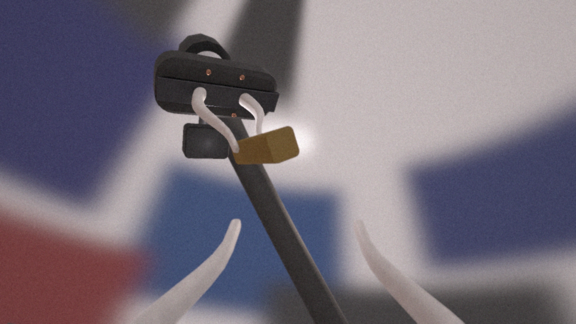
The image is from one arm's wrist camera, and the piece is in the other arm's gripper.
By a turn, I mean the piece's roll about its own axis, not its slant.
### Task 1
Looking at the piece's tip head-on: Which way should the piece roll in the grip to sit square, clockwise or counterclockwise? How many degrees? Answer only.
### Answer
19° clockwise
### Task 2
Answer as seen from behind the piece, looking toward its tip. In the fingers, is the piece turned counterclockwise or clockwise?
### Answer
clockwise
